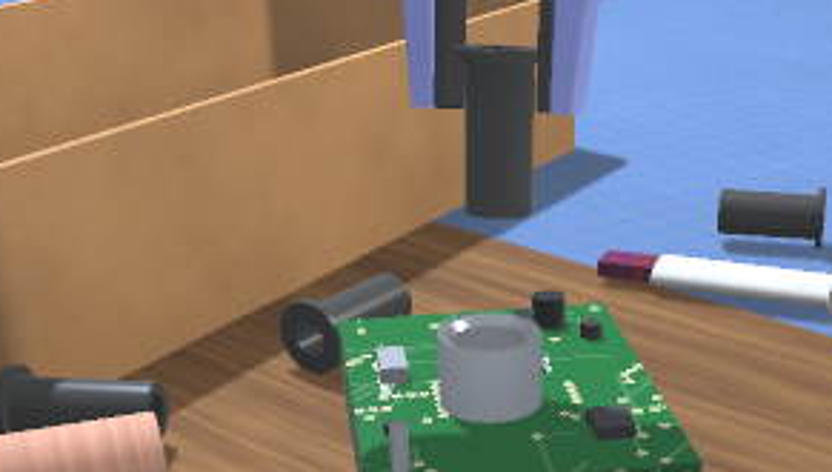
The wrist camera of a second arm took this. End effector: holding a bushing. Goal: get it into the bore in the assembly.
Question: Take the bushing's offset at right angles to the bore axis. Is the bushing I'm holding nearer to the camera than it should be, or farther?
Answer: It's farther than it should be.
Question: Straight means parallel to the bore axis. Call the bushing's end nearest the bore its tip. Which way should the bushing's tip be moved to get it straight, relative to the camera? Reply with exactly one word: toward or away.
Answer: away
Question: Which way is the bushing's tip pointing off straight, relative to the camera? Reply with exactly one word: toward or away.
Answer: toward
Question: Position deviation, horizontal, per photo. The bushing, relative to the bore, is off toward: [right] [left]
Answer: Right
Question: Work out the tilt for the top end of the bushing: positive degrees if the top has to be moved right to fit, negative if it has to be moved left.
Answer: -2°
